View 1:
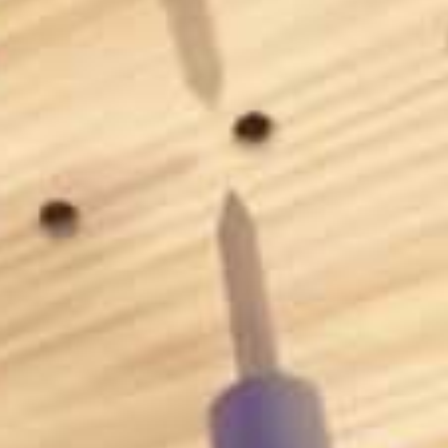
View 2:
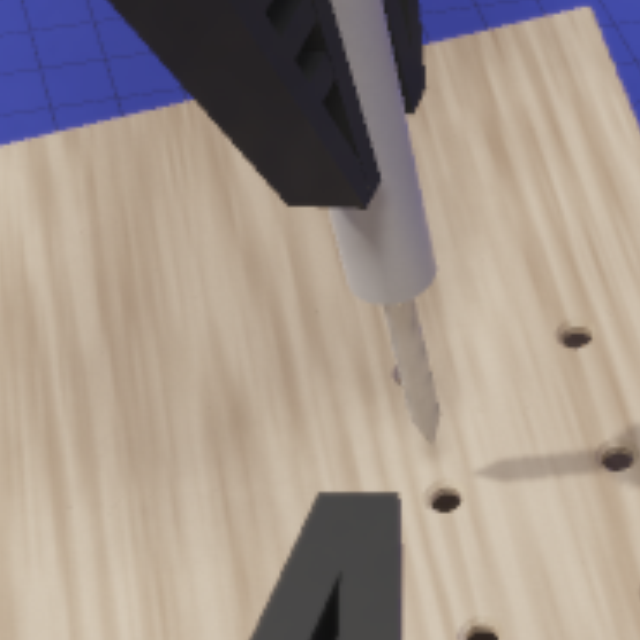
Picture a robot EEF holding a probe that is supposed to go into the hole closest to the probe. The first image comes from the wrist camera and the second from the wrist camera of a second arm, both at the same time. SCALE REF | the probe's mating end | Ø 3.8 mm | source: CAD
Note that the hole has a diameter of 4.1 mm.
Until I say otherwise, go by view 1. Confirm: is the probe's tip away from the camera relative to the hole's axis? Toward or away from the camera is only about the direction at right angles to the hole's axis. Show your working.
View 1: tip at (230, 188), hole at (252, 133)
View 2: tip at (432, 444), hole at (445, 495)
Let g be the gap along the axis, d the offset away from view 1's camera, and s the offset to the right in view 1
s ≈ -3.1 mm
In view 1 it looks 4.7 mm out along the axis: 0.61 g + 0.79 d + 0.01 s = 4.7
In view 2 it looks -0.2 mm across the axis (right is positive): -0.98 d - 0.21 s = -0.2
Solving: g = 6.6 mm, d = 0.9 mm
So: yes
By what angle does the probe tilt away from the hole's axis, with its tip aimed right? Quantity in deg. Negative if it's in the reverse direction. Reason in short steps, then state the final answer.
Tip at (230, 188)
30 mm back along its center line: (265, 411)
If it were straight, that would be at (263, 410)
The difference has a component of 1.9 px right
At about 11.6 px/mm, that's 1.9 / 11.6 = 0.2 mm
Its tail end leans asin(0.2 / 30) = 0° that way
So: 0
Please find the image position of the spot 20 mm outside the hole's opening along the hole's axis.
(275, 267)
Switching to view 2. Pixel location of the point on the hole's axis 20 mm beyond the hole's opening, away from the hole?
(421, 391)
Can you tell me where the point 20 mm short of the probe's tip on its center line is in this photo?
(406, 335)
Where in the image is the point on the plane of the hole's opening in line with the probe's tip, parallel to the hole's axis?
(439, 477)
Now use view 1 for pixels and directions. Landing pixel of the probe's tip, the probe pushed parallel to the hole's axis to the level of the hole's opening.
(223, 147)
